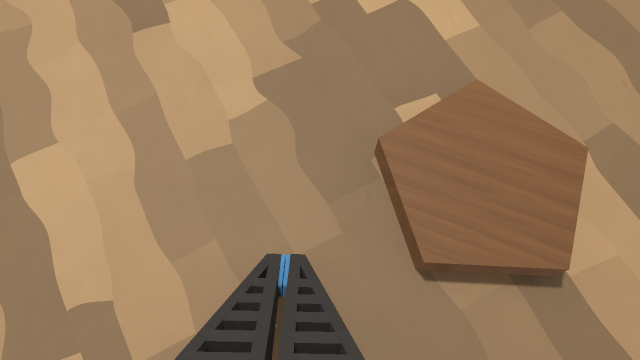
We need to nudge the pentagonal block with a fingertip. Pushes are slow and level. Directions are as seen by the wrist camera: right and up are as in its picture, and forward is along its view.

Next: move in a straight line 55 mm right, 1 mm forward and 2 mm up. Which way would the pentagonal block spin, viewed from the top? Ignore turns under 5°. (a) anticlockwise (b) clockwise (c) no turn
a

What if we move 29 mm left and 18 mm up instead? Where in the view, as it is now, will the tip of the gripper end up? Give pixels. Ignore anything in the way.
(197, 204)
